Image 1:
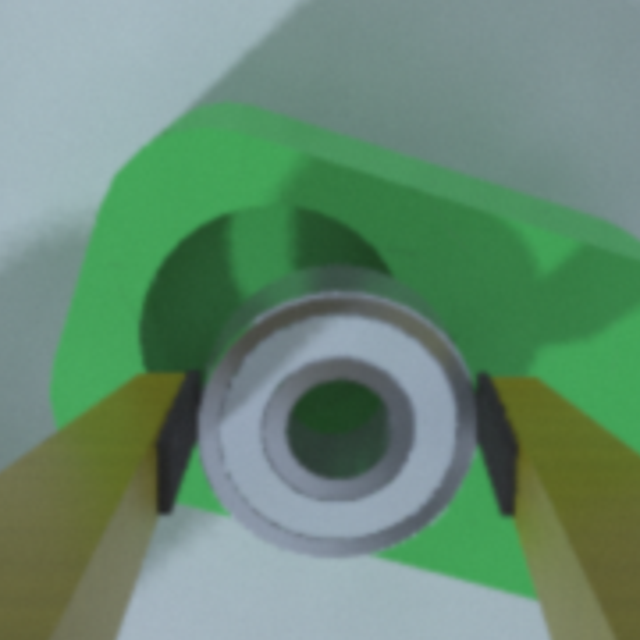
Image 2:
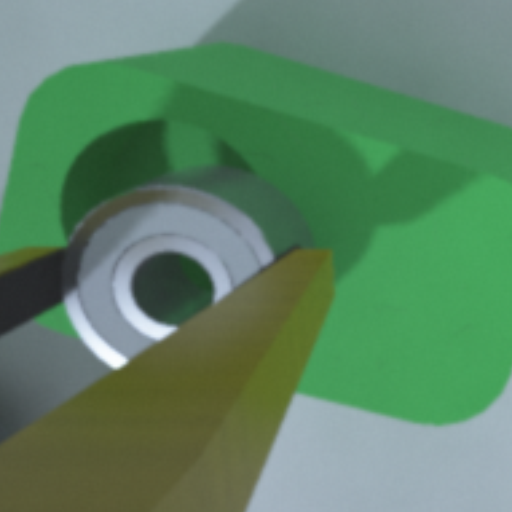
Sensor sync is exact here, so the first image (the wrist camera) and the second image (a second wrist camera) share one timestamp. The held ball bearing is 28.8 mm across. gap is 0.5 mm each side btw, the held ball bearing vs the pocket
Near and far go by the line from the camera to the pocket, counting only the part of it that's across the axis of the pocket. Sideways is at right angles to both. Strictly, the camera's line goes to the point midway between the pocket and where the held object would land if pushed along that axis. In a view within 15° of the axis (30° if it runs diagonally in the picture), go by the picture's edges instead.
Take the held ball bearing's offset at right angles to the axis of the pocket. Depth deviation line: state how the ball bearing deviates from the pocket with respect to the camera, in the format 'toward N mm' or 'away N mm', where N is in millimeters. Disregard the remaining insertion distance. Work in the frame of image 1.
away 6.5 mm
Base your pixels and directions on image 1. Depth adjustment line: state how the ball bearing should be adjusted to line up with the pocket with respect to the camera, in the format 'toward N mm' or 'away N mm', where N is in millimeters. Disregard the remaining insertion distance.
toward 6.5 mm
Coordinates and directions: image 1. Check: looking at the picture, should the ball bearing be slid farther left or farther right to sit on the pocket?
Farther left
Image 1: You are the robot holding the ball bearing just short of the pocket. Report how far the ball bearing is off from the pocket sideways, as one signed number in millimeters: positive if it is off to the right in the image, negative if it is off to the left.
+6.6 mm
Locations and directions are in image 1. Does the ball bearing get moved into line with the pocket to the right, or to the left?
left
